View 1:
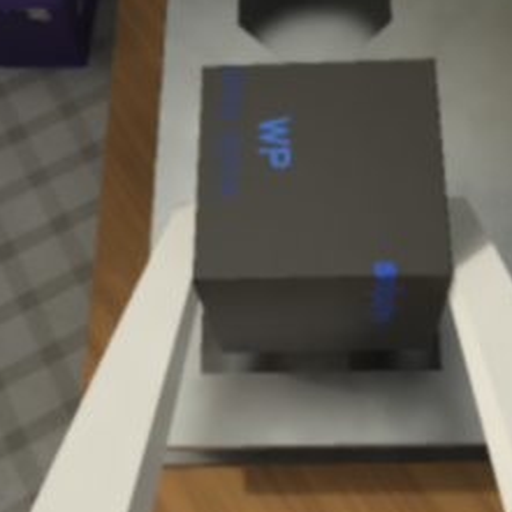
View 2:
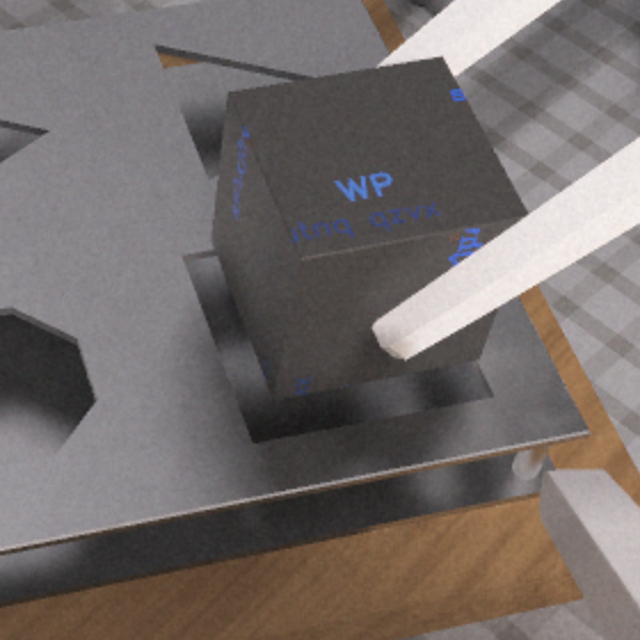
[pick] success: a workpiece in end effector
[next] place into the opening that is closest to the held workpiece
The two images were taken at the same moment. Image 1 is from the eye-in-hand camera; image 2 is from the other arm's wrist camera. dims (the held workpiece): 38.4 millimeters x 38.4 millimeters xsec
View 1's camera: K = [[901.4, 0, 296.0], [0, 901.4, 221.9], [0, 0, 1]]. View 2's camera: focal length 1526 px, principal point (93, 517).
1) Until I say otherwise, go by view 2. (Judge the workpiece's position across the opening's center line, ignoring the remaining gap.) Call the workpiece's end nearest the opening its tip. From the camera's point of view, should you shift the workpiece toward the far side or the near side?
The near side
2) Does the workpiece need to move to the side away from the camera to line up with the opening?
No
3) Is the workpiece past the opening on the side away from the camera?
Yes
